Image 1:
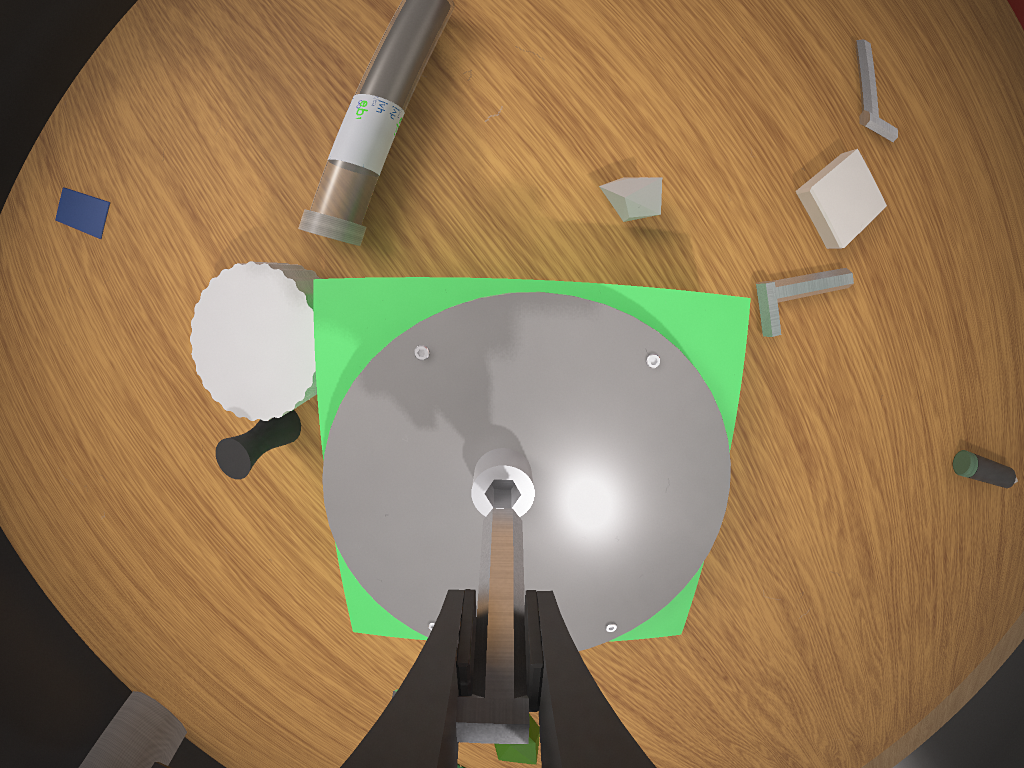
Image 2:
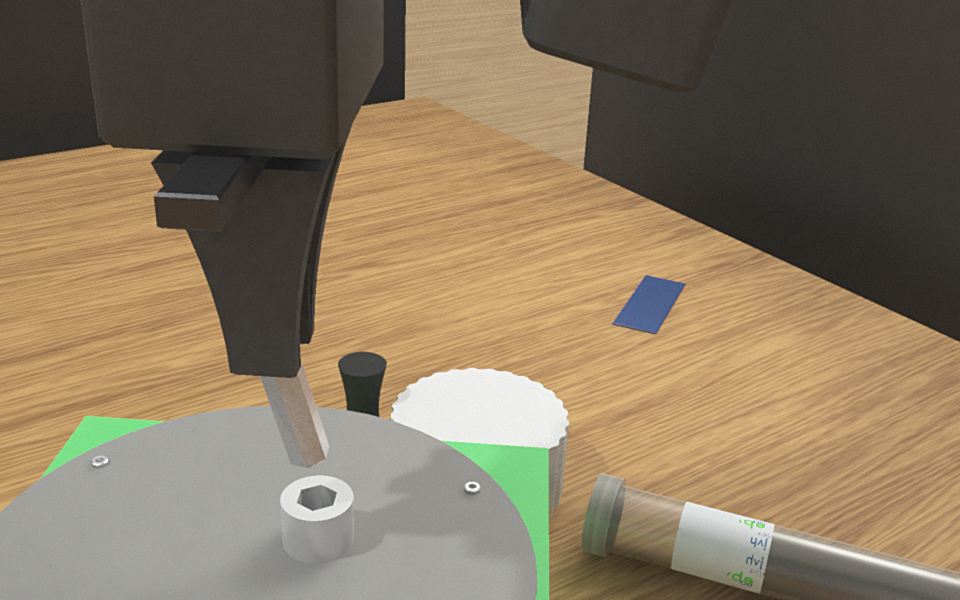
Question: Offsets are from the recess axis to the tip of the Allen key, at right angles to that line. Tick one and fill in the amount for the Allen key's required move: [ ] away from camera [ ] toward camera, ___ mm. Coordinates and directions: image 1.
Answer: Toward camera, 1.1 mm

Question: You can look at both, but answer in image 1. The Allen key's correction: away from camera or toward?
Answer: Toward the camera.

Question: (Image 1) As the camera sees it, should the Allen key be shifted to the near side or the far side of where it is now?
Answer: the near side

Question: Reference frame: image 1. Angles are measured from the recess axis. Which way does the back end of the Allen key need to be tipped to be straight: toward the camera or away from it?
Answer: The back end needs to be tipped toward the camera.

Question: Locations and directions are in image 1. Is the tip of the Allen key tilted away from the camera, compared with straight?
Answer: No

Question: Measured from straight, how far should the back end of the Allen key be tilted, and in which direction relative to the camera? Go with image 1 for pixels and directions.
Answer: 14°, toward the camera
